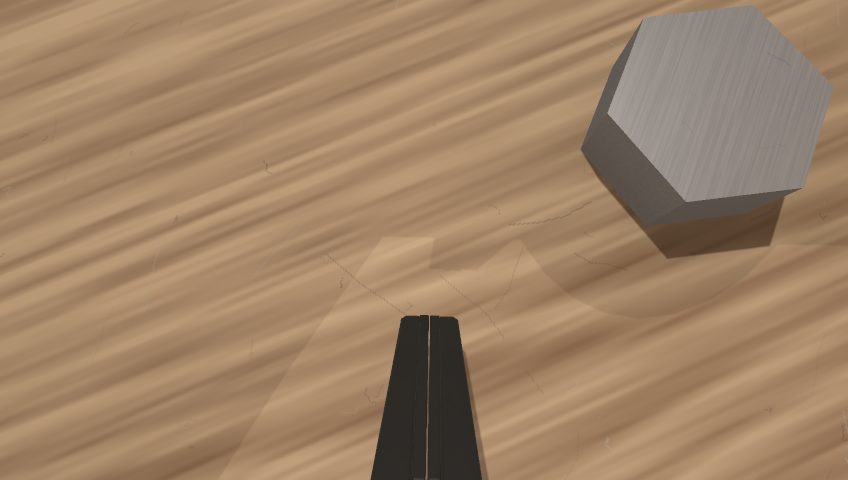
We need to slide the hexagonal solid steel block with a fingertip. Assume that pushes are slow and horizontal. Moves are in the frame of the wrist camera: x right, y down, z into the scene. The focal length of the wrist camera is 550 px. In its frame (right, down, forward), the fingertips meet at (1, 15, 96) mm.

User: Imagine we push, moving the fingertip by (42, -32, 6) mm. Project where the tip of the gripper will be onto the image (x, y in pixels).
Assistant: (657, 148)

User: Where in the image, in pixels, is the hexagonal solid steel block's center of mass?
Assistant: (697, 120)

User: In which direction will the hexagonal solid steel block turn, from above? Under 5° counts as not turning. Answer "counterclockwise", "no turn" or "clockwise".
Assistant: no turn
